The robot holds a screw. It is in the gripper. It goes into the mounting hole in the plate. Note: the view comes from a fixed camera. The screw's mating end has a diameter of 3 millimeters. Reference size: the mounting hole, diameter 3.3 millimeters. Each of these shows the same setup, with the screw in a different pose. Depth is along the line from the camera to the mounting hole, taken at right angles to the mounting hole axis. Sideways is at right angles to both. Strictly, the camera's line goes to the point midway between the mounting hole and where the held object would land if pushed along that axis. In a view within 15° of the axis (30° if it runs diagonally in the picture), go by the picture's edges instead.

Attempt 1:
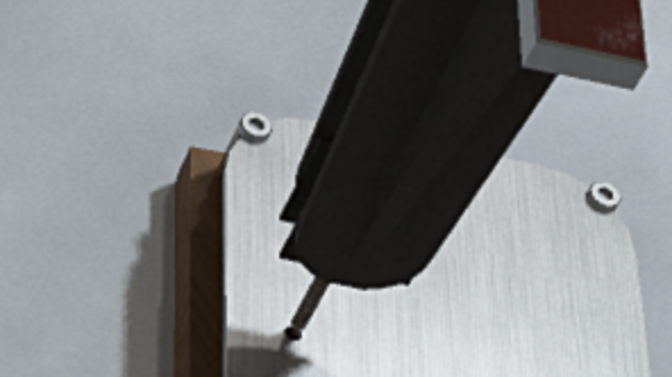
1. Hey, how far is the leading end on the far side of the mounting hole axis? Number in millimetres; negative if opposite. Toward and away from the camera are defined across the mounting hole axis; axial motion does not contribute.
0.1

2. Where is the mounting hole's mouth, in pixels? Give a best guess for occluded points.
(293, 333)

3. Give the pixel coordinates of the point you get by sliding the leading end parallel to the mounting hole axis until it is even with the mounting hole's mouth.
(293, 332)

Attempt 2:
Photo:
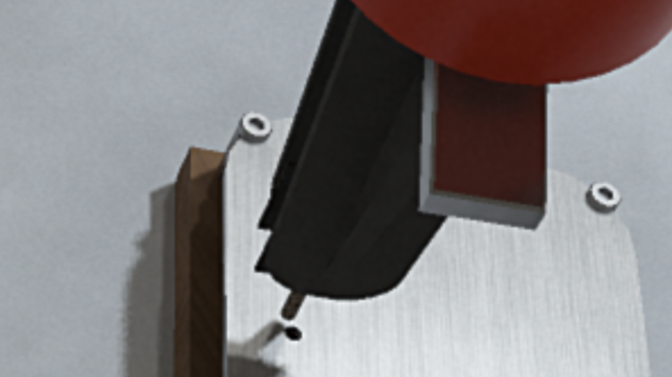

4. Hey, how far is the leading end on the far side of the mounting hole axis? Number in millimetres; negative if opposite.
1.1

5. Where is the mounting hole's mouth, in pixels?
(293, 333)

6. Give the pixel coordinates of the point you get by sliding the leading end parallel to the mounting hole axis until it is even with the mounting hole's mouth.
(283, 322)

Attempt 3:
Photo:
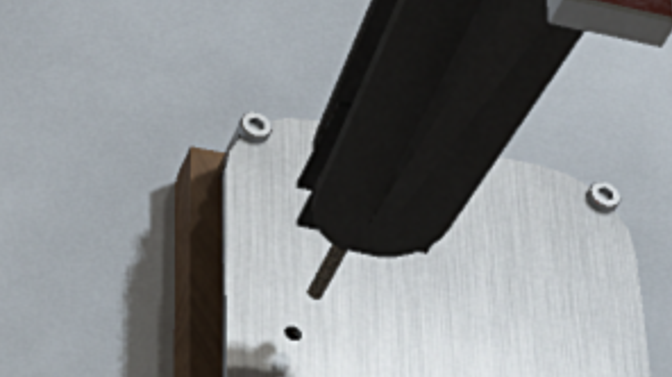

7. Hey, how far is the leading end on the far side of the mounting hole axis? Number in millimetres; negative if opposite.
0.0

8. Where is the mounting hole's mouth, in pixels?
(293, 333)

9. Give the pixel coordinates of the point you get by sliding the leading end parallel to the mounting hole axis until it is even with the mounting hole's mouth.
(293, 333)

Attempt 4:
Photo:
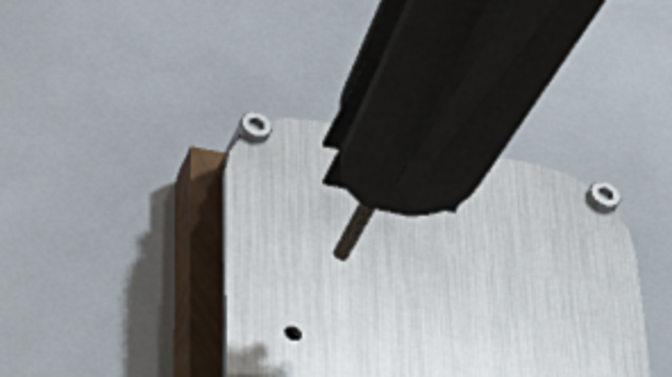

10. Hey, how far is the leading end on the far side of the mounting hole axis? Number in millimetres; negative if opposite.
3.1

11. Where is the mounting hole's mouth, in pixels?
(293, 333)

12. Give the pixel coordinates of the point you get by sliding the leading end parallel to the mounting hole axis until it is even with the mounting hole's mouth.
(303, 323)

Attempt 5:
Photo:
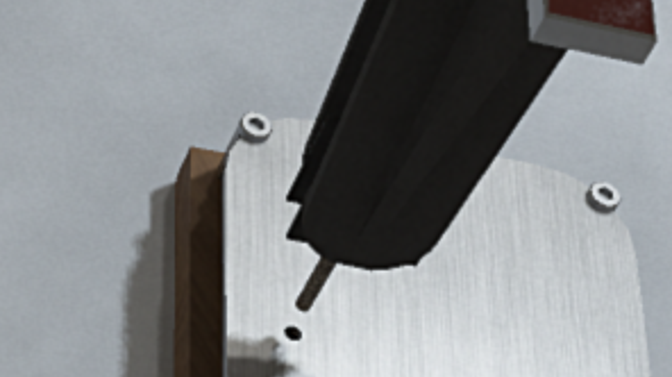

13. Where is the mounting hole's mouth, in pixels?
(293, 333)

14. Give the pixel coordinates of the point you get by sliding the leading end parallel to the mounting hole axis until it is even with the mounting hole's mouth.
(288, 332)

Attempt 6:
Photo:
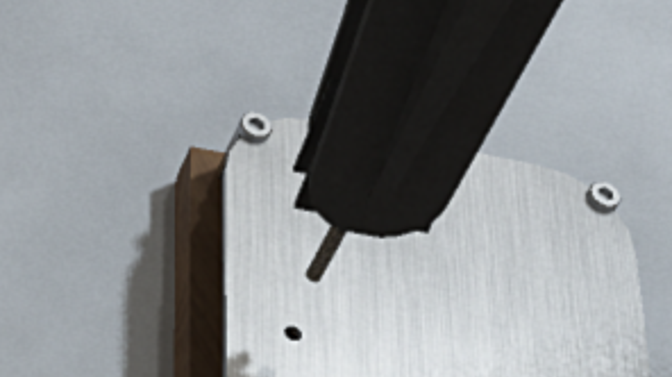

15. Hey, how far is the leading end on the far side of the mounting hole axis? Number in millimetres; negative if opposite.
-1.7

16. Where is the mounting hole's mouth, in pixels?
(293, 333)

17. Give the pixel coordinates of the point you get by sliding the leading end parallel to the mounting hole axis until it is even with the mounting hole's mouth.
(281, 335)

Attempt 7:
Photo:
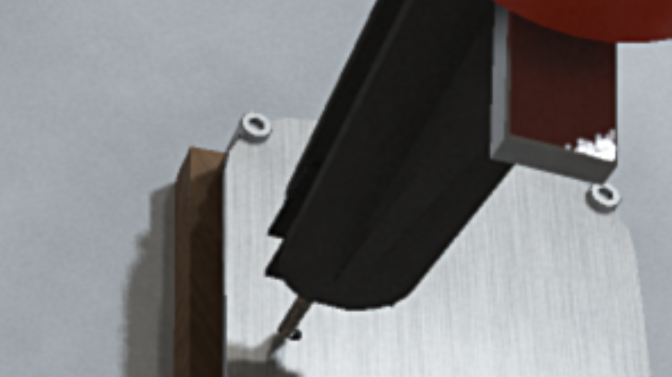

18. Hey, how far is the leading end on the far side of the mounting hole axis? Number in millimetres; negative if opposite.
-1.9

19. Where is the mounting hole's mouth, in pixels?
(293, 333)

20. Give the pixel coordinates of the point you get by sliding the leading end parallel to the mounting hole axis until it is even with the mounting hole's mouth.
(282, 336)

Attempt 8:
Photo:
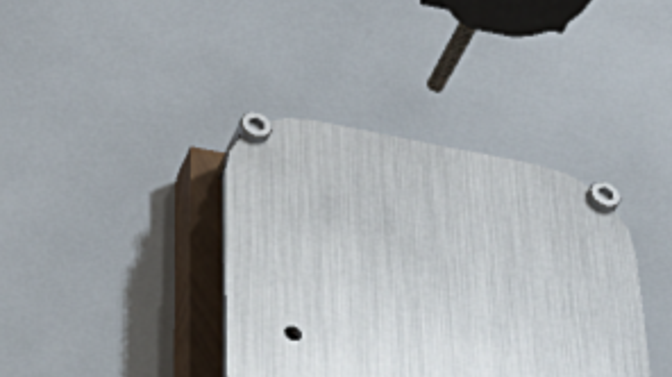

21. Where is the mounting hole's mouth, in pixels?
(293, 333)

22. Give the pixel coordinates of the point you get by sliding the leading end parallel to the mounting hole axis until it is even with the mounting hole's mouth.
(298, 335)
